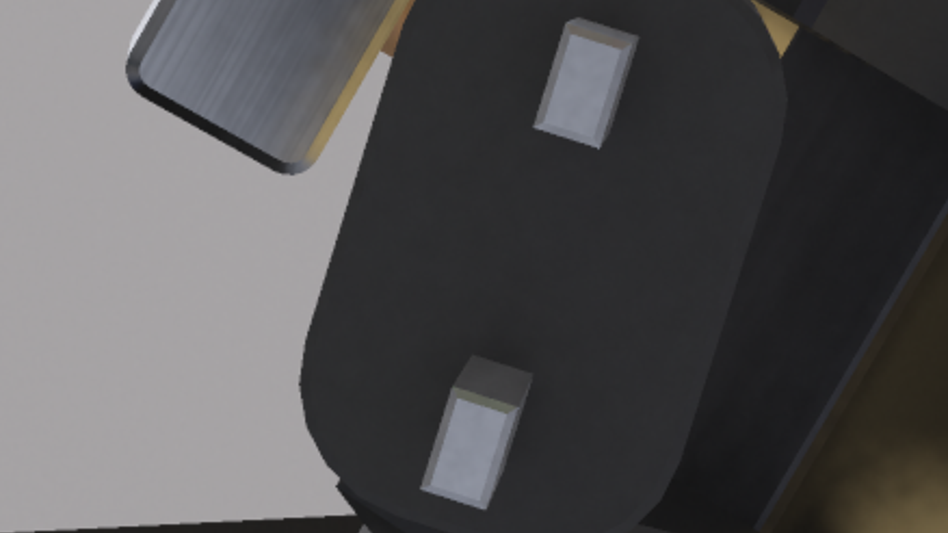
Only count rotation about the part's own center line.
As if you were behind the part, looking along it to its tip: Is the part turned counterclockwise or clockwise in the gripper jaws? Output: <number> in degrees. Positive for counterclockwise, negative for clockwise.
-13
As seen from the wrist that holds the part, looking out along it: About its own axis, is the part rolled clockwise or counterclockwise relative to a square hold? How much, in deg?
clockwise, 13°
